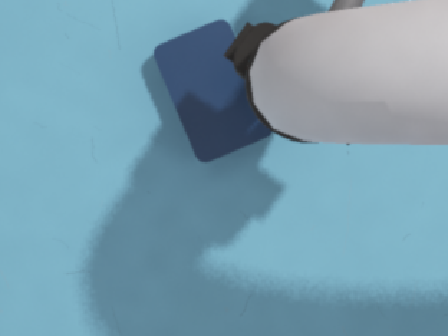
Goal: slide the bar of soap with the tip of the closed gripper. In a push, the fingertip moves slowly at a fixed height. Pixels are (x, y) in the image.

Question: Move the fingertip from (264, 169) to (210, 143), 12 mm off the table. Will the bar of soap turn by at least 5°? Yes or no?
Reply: Yes

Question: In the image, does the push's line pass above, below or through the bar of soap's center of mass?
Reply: Below it
